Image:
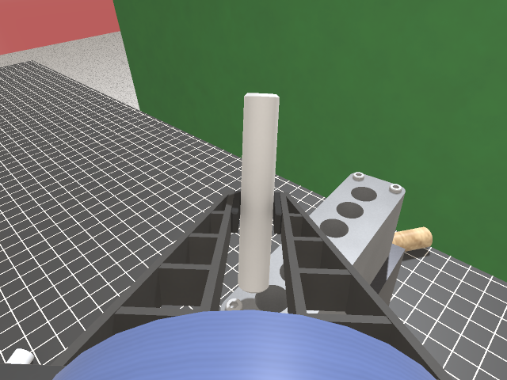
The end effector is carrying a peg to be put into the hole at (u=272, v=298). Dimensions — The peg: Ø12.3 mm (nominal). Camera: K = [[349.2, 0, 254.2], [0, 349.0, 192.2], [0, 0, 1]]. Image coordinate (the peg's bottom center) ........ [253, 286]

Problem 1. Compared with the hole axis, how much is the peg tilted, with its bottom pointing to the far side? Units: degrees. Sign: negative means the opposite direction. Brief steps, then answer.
If it were straight, the peg would be seen about 39° from end-on
It's seen about 61° from end-on
Its top leans 61 - 39 = 22° to the far side, so its bottom points to the near side
Answer: -22
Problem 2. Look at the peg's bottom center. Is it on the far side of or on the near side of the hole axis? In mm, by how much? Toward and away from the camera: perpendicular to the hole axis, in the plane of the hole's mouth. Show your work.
Bottom at [253, 286], hole at [272, 298]
Gap along the axis ≈ 8.8 mm
Pushed straight in, it lands at [254, 300]
Its miss has a component of 1.0 px to the near side
Scale that way ≈ 2.02 px/mm
Offset = 1.0 / 2.02 = 0.5 mm
Answer: 0.5 mm to the near side
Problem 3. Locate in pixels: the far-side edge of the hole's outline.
[271, 284]
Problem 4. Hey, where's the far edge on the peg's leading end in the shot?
[252, 280]
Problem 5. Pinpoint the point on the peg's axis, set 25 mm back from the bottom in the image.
[255, 227]
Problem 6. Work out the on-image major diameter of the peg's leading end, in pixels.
26
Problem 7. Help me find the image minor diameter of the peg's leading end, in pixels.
13
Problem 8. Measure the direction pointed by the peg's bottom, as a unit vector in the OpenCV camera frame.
[-0.04, 0.97, 0.24]
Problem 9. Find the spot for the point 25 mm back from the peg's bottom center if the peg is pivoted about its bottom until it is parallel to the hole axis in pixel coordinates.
[250, 240]
